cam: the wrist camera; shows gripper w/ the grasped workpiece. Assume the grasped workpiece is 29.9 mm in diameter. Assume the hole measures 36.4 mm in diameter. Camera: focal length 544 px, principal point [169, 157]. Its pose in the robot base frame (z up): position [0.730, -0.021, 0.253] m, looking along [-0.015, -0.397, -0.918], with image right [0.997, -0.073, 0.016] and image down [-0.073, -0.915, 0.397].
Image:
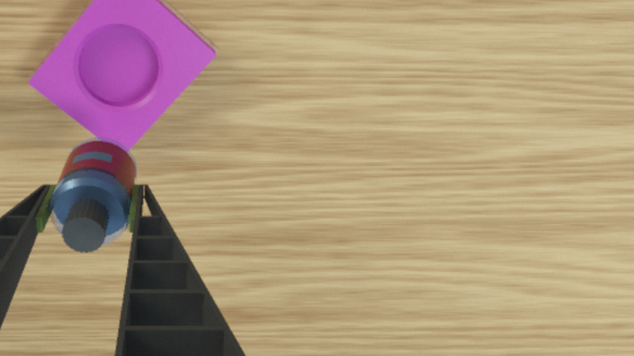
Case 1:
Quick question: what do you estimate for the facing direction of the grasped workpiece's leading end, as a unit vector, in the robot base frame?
[0.04, 0.07, -1.00]

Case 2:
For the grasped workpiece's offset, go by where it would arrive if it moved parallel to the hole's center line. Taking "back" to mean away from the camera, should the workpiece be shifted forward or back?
forward

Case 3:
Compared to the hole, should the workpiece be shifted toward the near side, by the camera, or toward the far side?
Toward the near side, 35.2 mm.

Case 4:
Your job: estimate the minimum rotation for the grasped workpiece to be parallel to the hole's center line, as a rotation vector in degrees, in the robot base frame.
[-4, 3, 0]

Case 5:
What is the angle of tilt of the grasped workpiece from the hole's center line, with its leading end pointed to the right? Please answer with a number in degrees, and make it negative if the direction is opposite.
1

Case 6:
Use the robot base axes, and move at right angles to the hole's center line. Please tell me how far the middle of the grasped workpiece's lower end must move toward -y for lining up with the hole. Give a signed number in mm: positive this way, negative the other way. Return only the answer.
-34.3

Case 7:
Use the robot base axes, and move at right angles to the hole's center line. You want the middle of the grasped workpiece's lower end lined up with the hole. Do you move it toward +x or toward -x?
+x

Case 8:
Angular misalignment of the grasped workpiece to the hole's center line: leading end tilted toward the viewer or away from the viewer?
toward

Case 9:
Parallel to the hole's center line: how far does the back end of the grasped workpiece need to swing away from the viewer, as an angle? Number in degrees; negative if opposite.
-4
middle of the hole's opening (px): [118, 69]
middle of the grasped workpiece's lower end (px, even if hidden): [102, 166]
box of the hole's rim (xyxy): [77, 28, 158, 107]
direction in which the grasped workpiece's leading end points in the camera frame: [0.02, -0.46, 0.89]

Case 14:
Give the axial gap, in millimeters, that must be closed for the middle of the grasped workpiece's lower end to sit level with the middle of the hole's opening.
Can't tell exactly when looking along the axis: probably 23 to 48 mm. A side view would help.
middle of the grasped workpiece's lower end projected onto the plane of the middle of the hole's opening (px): [108, 141]
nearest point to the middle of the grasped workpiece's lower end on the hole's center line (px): [113, 87]
